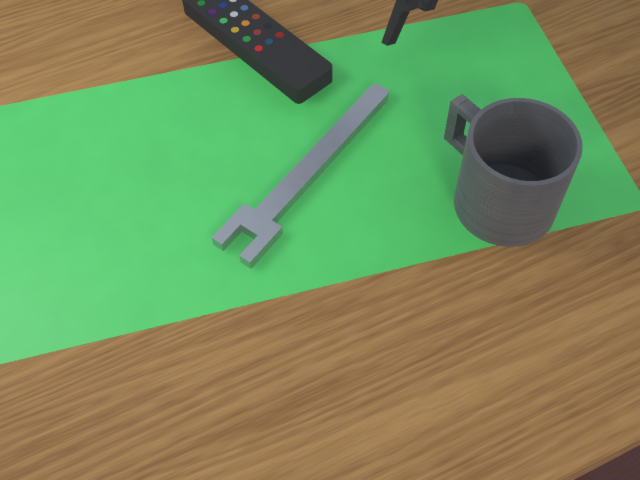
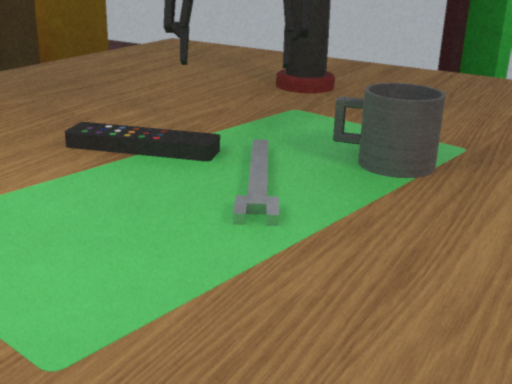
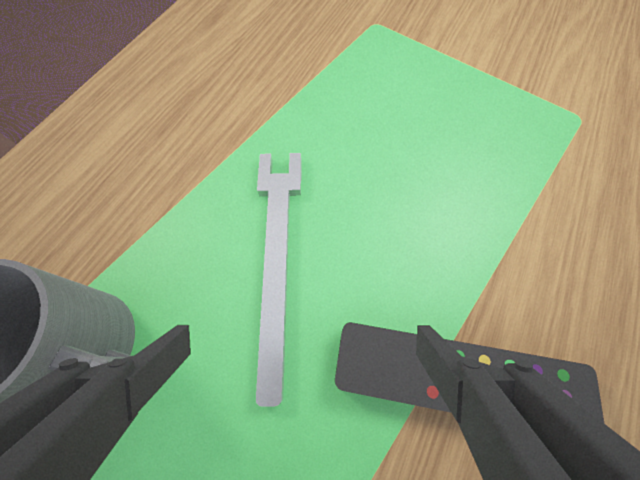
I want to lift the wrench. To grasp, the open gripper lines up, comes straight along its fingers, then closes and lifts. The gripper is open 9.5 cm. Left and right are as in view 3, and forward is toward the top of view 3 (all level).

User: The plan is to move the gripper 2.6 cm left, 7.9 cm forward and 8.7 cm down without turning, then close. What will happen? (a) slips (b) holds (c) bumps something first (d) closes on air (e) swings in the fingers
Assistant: b

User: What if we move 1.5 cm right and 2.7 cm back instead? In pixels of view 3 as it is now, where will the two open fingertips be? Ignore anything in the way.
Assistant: (217, 413) and (465, 415)
